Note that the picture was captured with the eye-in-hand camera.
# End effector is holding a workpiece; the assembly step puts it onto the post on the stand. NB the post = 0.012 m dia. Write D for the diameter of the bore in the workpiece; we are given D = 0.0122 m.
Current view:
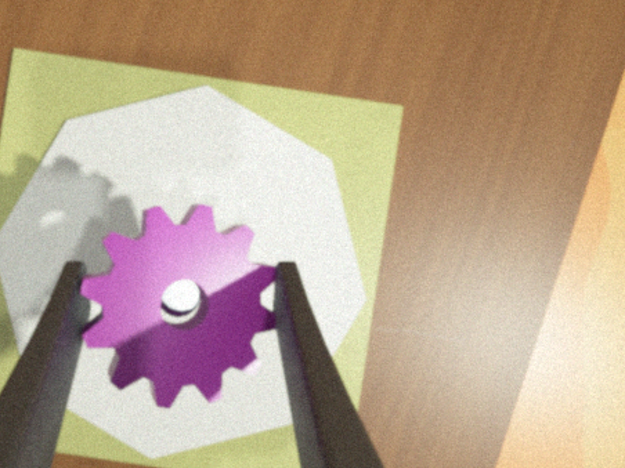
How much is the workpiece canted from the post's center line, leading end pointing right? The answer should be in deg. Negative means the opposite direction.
-13
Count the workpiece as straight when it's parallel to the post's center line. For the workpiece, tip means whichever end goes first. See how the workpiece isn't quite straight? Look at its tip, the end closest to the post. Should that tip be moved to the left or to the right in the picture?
Right
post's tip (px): [178, 295]
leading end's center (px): [177, 299]
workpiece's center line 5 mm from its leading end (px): [181, 302]
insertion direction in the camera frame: [0.00, 0.00, 1.00]
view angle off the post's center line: 8°
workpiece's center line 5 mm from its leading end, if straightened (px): [176, 302]
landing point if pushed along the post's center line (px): [178, 295]
